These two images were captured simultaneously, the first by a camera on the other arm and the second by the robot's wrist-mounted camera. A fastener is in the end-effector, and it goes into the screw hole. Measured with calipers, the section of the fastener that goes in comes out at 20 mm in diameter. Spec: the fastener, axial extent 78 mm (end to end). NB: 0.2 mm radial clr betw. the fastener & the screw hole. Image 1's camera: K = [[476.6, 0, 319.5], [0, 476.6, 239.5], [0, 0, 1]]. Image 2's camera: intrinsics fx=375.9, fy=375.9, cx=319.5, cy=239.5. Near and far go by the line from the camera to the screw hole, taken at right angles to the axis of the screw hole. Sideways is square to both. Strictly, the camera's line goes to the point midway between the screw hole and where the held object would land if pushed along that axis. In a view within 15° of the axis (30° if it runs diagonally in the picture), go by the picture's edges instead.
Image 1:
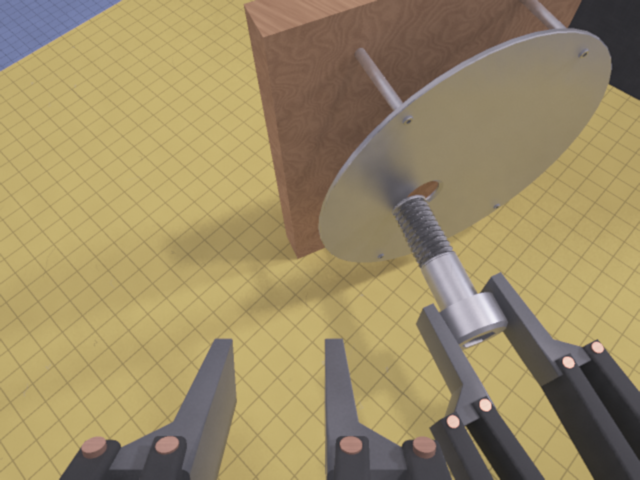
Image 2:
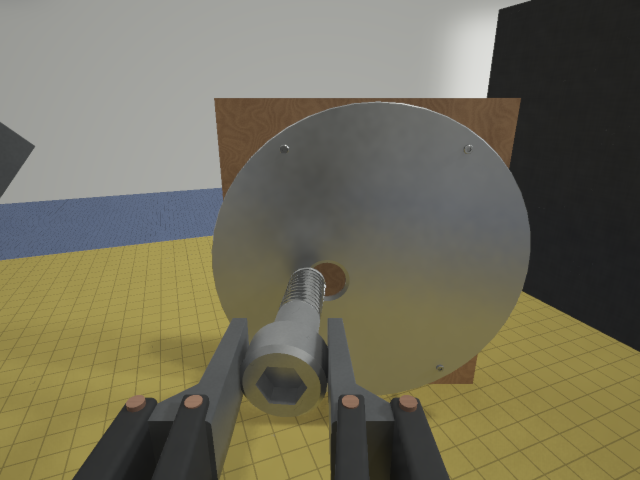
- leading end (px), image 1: [408, 205]
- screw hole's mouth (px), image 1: [423, 195]
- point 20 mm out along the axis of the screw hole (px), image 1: [442, 224]
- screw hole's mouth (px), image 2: [327, 280]
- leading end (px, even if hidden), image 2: [307, 283]
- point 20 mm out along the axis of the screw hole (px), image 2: [327, 298]
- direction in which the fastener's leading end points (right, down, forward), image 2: [0.08, -0.34, 0.94]
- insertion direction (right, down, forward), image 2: [0.00, -0.34, 0.94]
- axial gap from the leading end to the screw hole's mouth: 2.2 mm
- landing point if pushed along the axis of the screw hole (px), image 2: [307, 281]
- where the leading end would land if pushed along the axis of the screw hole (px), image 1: [406, 202]
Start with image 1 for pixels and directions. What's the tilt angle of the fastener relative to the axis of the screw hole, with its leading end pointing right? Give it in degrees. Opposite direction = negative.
4.5
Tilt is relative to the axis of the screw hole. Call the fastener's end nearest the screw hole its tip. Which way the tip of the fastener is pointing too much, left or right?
It points too much to the right.
